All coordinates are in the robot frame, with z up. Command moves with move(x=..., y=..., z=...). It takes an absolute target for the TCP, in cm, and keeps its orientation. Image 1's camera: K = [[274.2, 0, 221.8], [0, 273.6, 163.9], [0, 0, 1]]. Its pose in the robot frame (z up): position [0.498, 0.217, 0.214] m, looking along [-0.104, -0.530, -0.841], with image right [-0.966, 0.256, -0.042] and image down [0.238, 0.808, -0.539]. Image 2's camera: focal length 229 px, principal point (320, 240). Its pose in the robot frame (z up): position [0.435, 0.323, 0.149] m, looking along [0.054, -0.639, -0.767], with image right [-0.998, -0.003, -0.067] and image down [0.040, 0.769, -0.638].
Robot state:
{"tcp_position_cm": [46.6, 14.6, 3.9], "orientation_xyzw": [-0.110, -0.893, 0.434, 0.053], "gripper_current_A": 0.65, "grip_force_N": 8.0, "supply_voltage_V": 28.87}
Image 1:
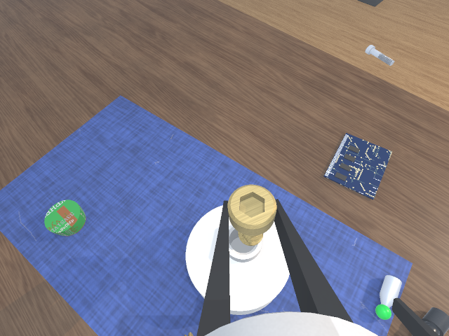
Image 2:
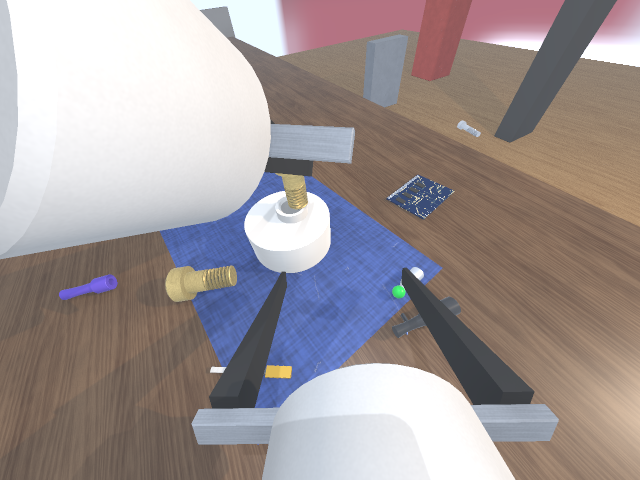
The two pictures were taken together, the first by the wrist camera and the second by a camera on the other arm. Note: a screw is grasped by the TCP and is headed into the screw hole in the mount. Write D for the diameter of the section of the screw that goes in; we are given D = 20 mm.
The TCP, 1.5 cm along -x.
move(x=45.1, y=14.6, z=3.9)
